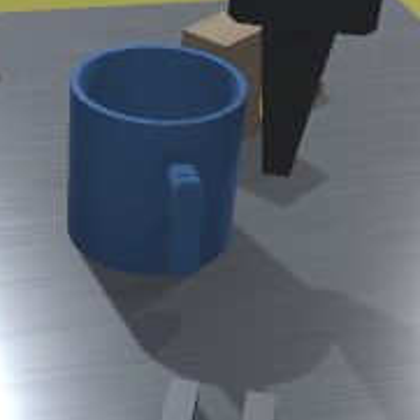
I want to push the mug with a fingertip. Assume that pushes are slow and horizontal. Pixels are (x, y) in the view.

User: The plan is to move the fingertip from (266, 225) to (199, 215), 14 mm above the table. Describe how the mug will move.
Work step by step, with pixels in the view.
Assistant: In the view, it goes mostly left.
The center of mass is at (155, 175). Projected to the push's height, it's at (153, 209).
The push's line passes through the center of mass.
Pushing left, through the center of mass, slides it with almost no turn.
Answer: It slides along with almost no turn.
